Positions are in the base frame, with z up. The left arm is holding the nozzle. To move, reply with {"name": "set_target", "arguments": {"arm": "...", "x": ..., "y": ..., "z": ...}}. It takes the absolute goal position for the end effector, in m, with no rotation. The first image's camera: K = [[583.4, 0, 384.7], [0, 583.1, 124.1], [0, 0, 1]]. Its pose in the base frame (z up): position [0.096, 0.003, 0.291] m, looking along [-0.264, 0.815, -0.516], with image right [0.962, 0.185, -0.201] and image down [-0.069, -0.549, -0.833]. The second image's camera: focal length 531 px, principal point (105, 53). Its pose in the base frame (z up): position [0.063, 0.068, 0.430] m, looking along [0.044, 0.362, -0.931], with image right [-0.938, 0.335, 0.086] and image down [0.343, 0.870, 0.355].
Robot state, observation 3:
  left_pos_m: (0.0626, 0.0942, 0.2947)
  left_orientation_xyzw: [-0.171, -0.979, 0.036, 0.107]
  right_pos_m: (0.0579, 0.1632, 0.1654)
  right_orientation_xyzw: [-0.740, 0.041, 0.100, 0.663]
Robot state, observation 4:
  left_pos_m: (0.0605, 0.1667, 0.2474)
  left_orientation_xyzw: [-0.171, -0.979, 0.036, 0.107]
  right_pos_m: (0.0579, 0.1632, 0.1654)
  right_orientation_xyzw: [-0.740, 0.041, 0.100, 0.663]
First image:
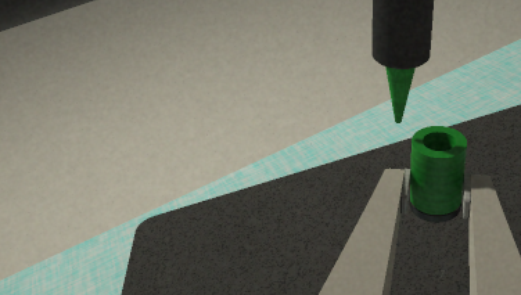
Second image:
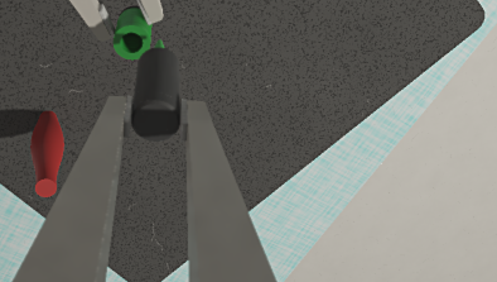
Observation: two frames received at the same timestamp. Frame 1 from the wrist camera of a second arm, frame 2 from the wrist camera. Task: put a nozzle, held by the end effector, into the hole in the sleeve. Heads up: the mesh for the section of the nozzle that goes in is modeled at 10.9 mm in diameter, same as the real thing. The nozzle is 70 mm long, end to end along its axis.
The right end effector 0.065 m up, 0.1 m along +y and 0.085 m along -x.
{"name": "set_target", "arguments": {"arm": "right", "x": -0.0271, "y": 0.2632, "z": 0.2304}}
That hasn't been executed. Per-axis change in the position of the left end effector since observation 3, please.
(-0.0021, 0.0725, -0.0473)
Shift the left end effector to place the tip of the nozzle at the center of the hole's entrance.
{"name": "set_target", "arguments": {"arm": "left", "x": 0.0735, "y": 0.1655, "z": 0.2390}}
